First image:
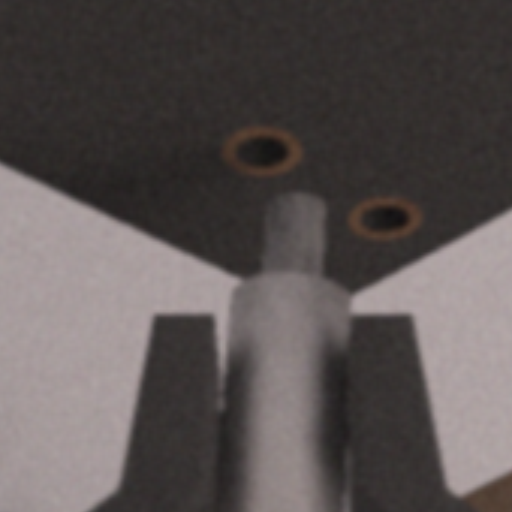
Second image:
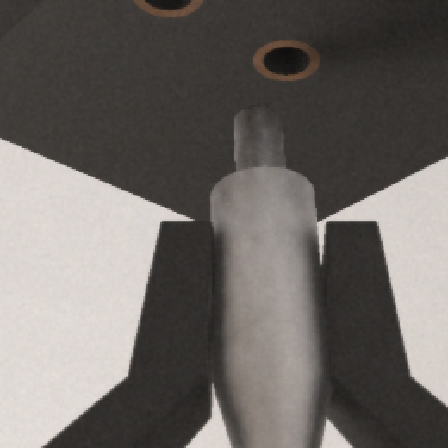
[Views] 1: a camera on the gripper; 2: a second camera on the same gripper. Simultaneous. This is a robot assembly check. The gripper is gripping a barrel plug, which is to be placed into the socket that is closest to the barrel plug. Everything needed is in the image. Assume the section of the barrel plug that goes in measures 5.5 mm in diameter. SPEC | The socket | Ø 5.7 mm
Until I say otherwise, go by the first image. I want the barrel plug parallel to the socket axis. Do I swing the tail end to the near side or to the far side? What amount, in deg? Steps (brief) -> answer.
If it were straight, the barrel plug would be seen about 55° from end-on
It's seen about 58° from end-on
Its tail end leans 58 - 55 = 3° to the far side, so its leading end points to the near side
So: near side, 3°
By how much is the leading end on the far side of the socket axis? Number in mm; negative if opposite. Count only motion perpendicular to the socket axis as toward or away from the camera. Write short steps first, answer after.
The first image: leading end at (296, 200), socket at (262, 151)
The second image: leading end at (257, 114), socket at (286, 60)
Let g be the gap along the axis, d the offset away from the first image's camera, and s the offset to the right in the first image
s ≈ 3.4 mm
In the first image it looks 4.7 mm out along the axis: 0.8 g + 0.6 d - 0.01 s = 4.7
In the second image it looks 6.2 mm out along the axis: 0.8 g - 0.61 d - 0.02 s = 6.2
Solving: g = 6.9 mm, d = -1.3 mm
So: -1.3
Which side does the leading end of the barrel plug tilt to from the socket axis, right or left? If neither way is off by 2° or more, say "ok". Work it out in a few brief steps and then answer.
Leading end at (296, 200)
30 mm back along its center line: (279, 497)
If it were straight, that would be at (298, 492)
The difference has a component of 19.2 px left
At about 11.86 px/mm, that's 19.2 / 11.86 = 1.6 mm
Its tail end leans asin(1.6 / 30) = 3° that way, so its leading end points right
So: right
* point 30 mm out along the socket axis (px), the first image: (259, 424)
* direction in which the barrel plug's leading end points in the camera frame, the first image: [0.05, -0.80, 0.60]
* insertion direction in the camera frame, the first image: [0.00, -0.77, 0.64]
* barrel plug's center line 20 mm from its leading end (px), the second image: (266, 271)
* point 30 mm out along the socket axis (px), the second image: (289, 299)
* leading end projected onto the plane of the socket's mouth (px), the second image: (258, 67)
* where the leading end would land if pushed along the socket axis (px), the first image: (296, 144)
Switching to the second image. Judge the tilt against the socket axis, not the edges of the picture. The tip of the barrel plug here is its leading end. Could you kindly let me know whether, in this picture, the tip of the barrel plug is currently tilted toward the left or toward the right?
The tip is tilted toward the left.
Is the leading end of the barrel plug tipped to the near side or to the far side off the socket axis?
far side
